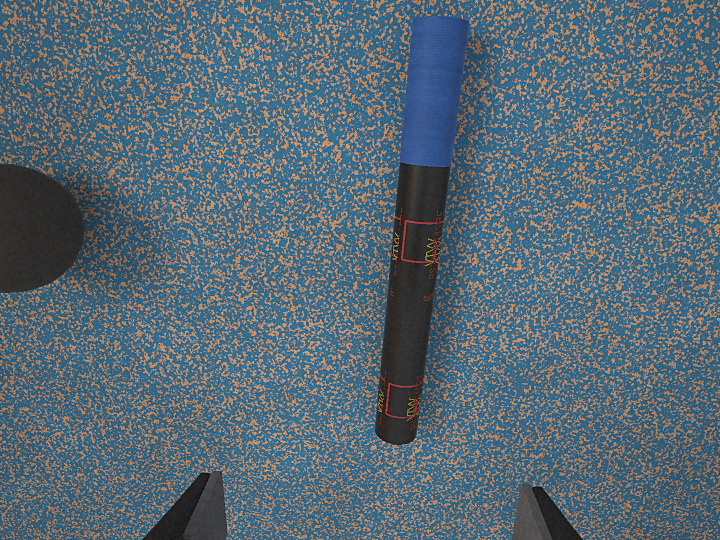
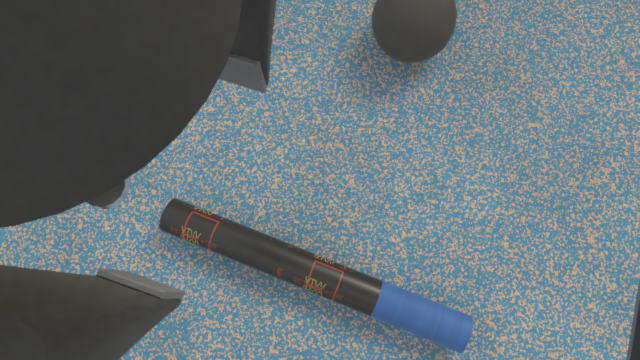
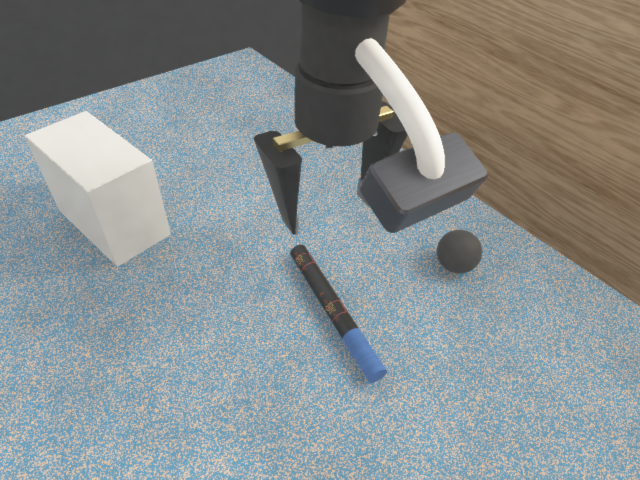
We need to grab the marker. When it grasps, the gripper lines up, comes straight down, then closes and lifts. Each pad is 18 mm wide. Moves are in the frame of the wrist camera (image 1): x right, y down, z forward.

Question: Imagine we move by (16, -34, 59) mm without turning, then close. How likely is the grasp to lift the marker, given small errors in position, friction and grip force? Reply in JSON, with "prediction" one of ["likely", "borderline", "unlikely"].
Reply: {"prediction": "borderline"}

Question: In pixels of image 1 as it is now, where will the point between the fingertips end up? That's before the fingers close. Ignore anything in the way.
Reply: (411, 325)

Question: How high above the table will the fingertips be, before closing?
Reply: 11 mm
